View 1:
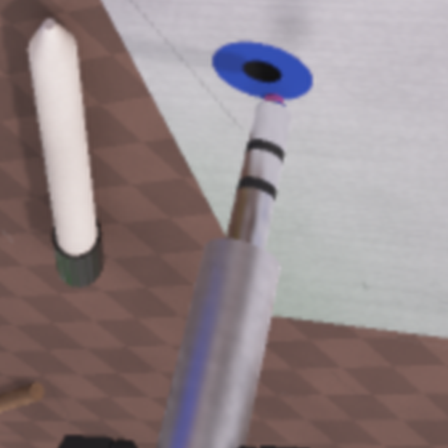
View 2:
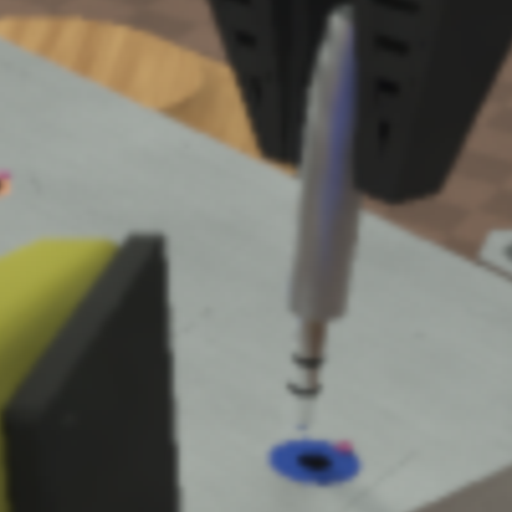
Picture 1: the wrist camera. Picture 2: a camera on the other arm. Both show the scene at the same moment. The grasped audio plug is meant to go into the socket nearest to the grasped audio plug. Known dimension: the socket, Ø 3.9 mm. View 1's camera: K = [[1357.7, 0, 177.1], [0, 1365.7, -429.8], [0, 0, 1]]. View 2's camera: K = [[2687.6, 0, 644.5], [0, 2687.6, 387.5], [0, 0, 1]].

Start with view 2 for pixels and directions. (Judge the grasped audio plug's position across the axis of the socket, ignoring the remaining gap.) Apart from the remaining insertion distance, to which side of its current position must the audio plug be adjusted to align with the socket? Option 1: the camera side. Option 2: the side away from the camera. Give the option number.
1
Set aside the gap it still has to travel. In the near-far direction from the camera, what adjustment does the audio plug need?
Move it nearer the camera.
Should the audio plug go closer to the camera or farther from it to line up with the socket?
Closer
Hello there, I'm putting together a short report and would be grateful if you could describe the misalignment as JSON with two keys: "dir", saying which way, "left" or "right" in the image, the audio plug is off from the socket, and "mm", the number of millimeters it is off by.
{"dir": "left", "mm": 2.1}
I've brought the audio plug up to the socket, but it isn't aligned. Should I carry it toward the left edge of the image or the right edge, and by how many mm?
The right edge, 2.1 mm
